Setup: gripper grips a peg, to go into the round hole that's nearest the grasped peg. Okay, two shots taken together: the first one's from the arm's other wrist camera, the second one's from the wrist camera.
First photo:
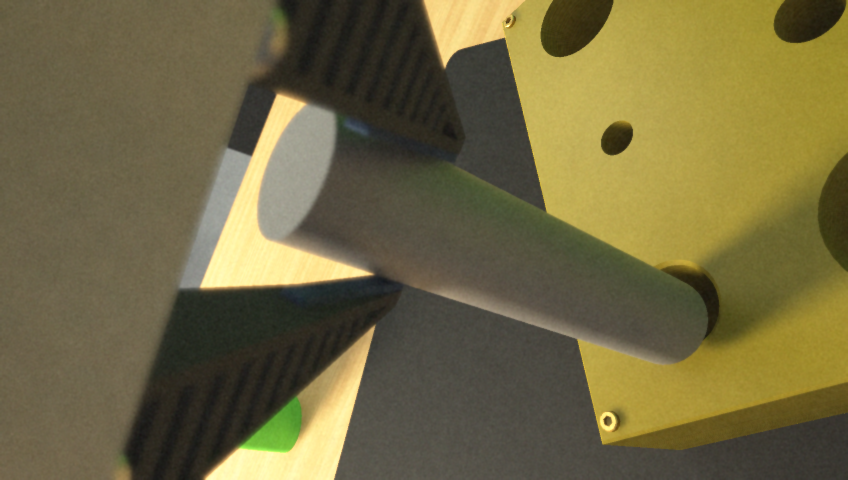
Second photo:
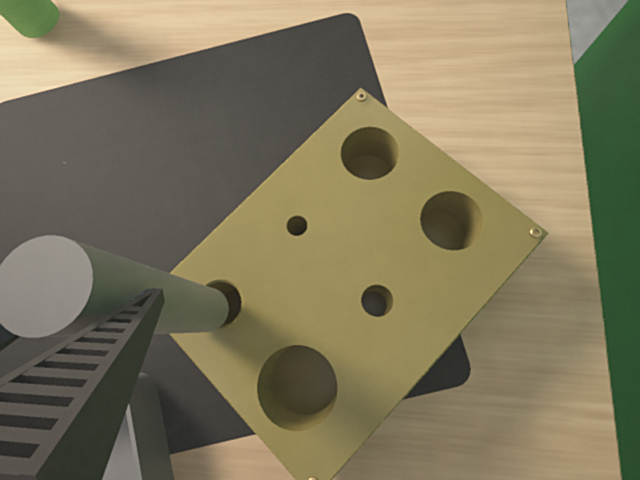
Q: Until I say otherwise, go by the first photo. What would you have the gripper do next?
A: Swing the peg's back end 3 deg down in the image, pivoting on its tip. Shift the peg 4.7 mm up in the image and 3.1 mm away from the camera. Then slide it straight in.
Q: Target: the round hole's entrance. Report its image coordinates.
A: (673, 306)
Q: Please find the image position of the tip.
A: (664, 321)
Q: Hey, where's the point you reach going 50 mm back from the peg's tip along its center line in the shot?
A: (551, 275)
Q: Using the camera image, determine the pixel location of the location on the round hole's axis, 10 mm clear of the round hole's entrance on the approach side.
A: (654, 299)
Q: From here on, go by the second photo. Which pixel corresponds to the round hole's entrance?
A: (219, 303)
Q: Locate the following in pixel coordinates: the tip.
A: (206, 309)
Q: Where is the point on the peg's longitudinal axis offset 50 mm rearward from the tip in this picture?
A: (166, 303)
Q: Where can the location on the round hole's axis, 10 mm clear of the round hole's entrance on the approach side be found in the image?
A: (212, 302)
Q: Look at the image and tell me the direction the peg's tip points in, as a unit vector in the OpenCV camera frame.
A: [0.03, 0.24, 0.97]
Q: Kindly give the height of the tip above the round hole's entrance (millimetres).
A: 7.2 mm
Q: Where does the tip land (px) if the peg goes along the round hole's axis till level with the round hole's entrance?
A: (211, 310)
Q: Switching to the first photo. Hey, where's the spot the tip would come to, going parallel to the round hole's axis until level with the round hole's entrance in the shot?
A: (677, 325)
